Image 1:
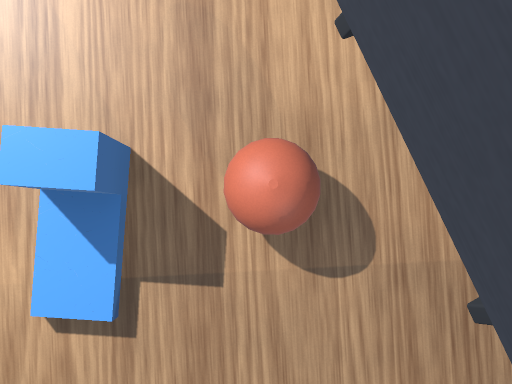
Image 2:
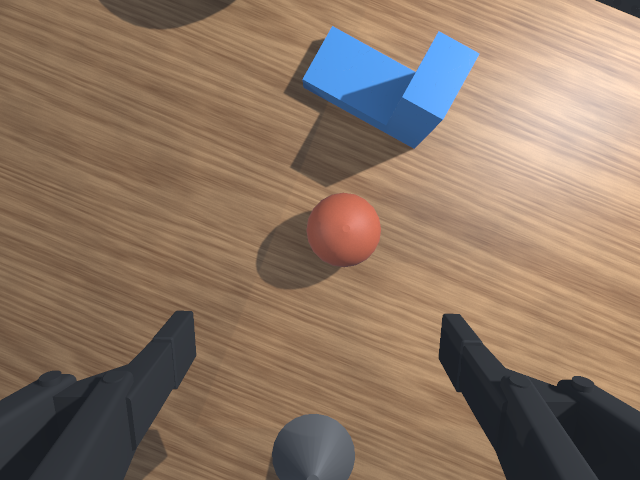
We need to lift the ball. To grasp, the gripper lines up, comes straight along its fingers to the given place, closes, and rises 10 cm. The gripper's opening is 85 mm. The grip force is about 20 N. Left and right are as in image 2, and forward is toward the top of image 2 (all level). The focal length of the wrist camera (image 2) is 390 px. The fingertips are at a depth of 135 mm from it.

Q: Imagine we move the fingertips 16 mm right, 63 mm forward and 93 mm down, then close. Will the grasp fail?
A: Yes

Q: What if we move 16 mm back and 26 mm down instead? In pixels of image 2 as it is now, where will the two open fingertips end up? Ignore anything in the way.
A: [215, 358] and [420, 360]

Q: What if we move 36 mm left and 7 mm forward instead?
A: [92, 314] and [337, 317]

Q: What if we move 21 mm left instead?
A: [133, 333] and [378, 336]
